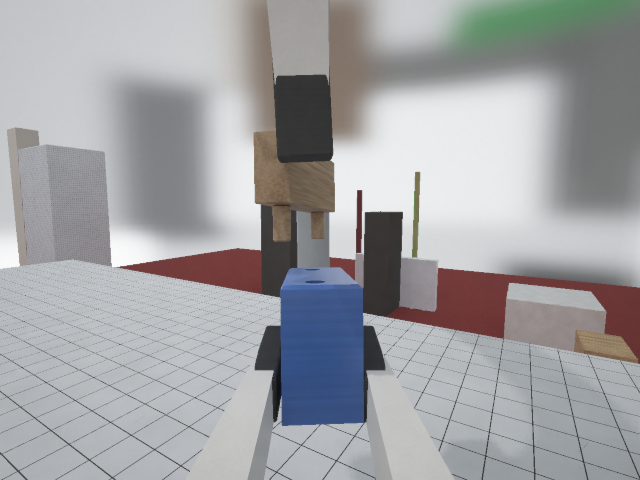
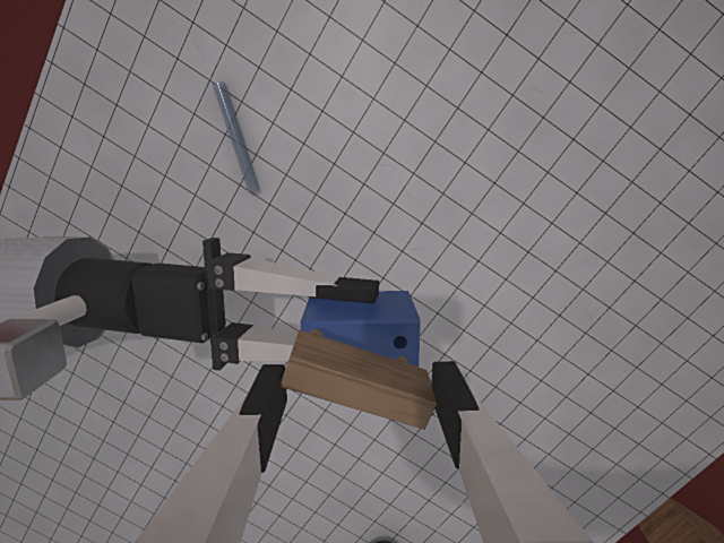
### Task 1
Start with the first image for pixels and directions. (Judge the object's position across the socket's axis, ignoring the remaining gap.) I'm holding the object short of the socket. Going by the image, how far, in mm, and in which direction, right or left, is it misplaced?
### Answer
4.6 mm, left
